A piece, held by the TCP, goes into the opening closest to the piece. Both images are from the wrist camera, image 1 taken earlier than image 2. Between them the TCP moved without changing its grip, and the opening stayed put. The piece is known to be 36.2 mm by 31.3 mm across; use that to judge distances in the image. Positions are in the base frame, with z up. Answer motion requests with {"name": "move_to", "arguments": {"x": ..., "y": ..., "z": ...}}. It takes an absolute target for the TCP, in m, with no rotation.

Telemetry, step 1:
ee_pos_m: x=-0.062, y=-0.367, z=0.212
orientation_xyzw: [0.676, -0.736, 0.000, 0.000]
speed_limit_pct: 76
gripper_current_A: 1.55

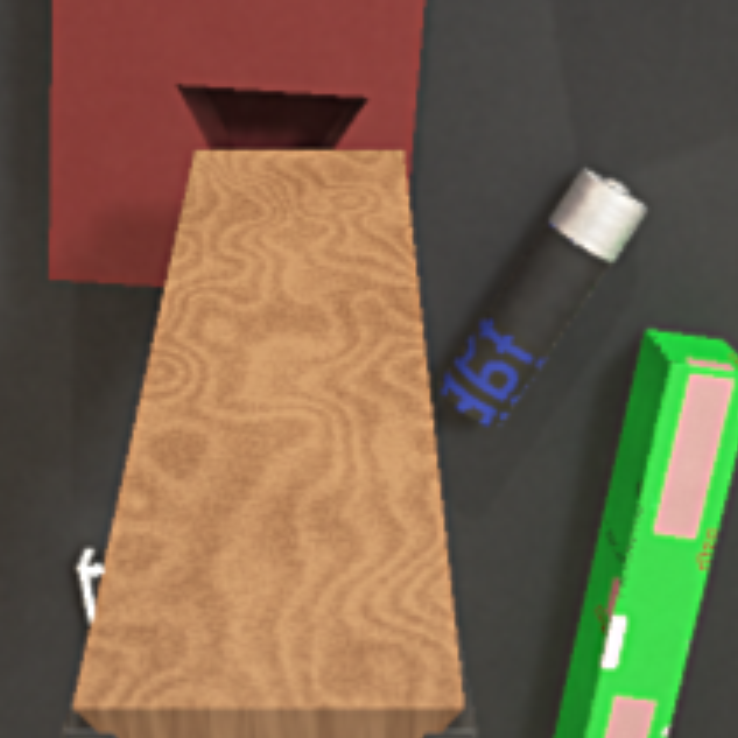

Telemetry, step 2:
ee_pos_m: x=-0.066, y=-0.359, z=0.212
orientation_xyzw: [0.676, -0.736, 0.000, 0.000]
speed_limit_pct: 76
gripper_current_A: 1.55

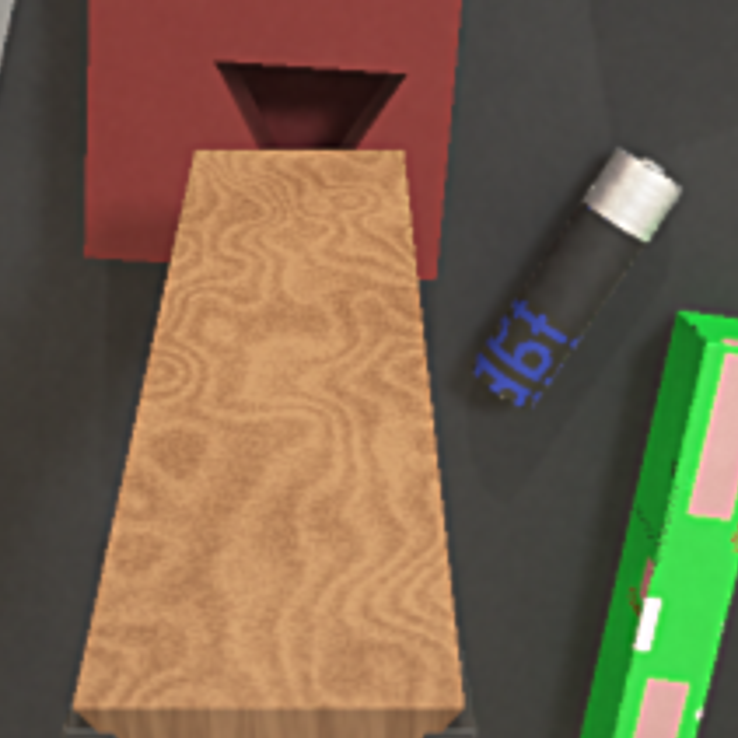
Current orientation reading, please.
[0.676, -0.736, 0.000, 0.000]
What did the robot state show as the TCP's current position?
x=-0.066, y=-0.359, z=0.212
